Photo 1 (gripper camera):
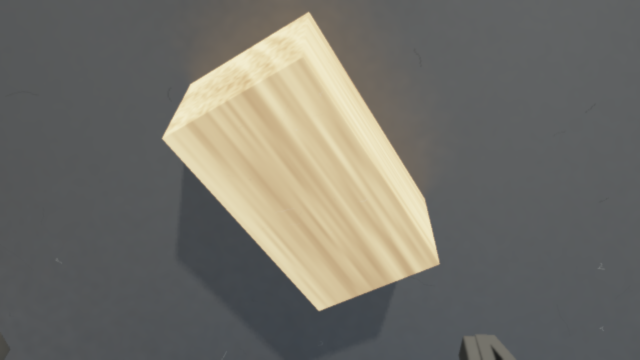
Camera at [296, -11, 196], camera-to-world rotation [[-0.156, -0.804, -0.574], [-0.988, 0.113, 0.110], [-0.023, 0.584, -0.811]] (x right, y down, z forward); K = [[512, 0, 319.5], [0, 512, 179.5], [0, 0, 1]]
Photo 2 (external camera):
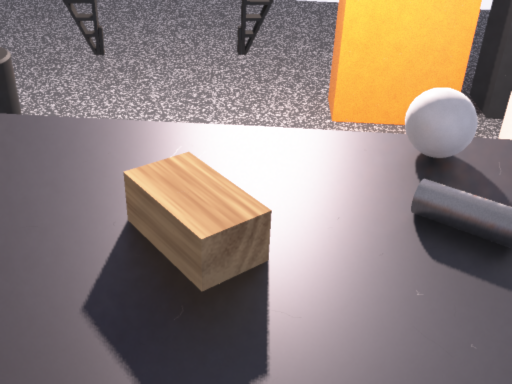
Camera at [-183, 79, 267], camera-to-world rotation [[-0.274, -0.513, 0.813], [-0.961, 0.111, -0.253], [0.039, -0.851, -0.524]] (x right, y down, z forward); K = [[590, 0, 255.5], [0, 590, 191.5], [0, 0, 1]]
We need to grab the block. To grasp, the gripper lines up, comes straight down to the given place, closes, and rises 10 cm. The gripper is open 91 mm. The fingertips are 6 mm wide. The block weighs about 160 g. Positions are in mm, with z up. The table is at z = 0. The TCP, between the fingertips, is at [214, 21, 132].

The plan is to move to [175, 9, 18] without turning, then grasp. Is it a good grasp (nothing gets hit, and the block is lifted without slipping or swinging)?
Yes

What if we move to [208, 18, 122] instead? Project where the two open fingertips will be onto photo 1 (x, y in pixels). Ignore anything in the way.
[59, 317] and [466, 322]
